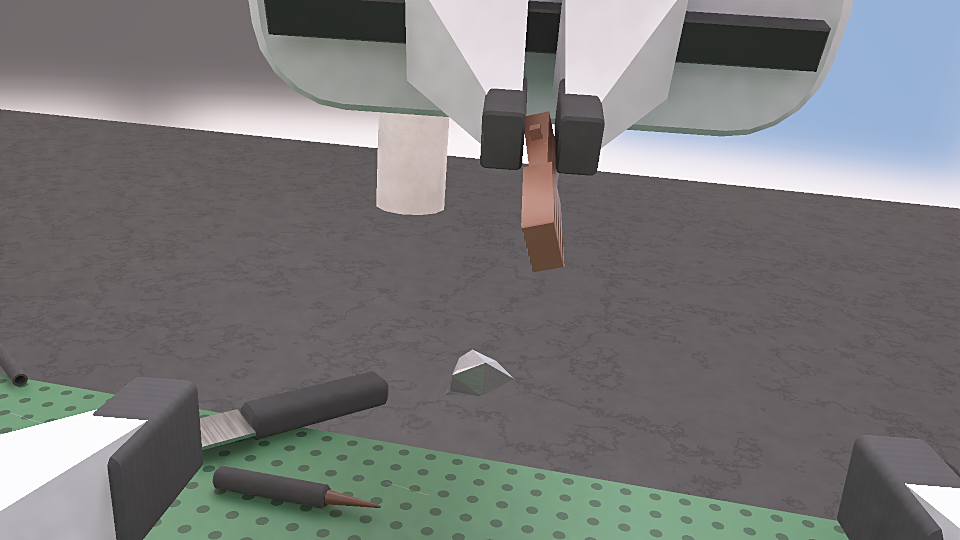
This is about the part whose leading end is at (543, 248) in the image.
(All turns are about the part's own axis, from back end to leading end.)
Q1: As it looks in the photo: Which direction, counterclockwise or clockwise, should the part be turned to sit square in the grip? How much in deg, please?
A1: 17 degrees clockwise
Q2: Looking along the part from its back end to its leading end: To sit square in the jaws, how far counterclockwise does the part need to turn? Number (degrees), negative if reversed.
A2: 17
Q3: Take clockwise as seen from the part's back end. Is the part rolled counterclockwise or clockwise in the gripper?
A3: Clockwise
